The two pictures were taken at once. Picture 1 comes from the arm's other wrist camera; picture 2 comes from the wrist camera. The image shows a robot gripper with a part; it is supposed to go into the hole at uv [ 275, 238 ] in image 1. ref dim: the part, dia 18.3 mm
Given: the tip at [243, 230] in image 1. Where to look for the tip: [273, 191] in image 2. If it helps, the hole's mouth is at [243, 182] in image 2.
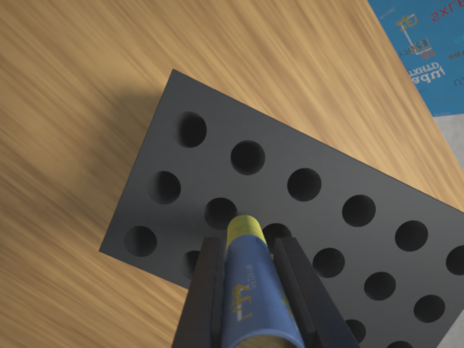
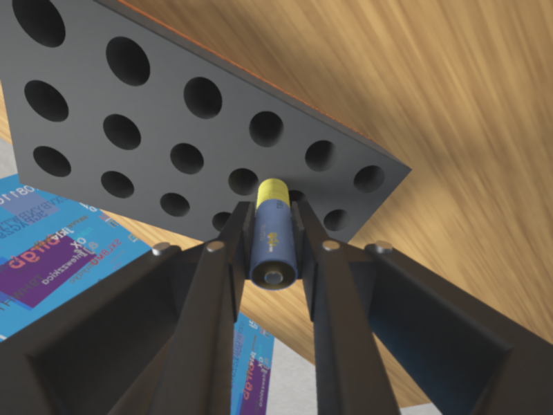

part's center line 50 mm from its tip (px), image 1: [255, 307]
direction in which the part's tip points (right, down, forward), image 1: [0.00, -0.12, 0.99]
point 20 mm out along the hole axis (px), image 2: [239, 199]
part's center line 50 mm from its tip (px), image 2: [273, 247]
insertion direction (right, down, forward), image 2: [-0.01, -0.55, 0.84]
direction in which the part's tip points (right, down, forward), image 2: [-0.01, -0.55, 0.84]
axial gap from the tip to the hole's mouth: 1.2 mm
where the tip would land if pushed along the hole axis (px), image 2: [273, 190]
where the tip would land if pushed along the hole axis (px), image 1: [243, 229]
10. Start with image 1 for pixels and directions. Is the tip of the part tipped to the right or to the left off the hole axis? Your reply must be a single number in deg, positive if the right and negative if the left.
0.0
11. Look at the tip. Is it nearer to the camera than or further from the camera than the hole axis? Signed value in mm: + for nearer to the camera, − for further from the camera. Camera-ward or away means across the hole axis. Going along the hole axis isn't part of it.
11.2
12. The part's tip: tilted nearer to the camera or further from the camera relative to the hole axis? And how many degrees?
0.0 degrees
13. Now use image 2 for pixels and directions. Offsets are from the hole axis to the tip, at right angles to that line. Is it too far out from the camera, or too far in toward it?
Too far out from the camera, 3.0 mm.
